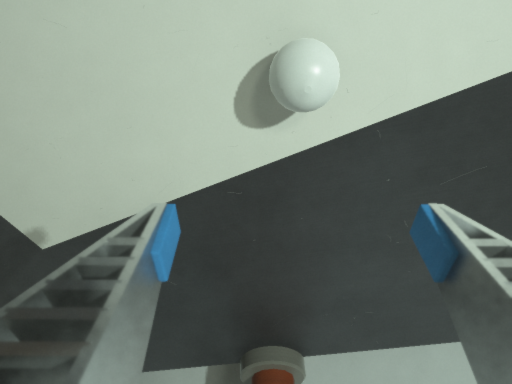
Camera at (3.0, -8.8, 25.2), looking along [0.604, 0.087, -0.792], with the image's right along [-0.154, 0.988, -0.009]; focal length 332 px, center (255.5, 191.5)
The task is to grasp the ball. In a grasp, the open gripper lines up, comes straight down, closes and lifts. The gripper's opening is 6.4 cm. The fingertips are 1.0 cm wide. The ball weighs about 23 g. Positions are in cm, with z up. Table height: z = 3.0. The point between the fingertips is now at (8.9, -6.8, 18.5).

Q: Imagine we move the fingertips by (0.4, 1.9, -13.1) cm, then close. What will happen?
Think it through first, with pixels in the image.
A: Open fingertips: (252, 78) and (360, 78)
Their height above the table: 2.4 cm
Way in: clear.
The fingers overlap it by 1.8 cm from their tips.
Width at the pads: 4.0 cm
Once gripped, the pads press on it about 10° from head-on.
Weight: about 23 g
Center of mass: (303, 76), 0.1 cm horizontally from the middle of where it's gripped
The pads can hold that.
Answer: It's held firmly, and lifts cleanly.
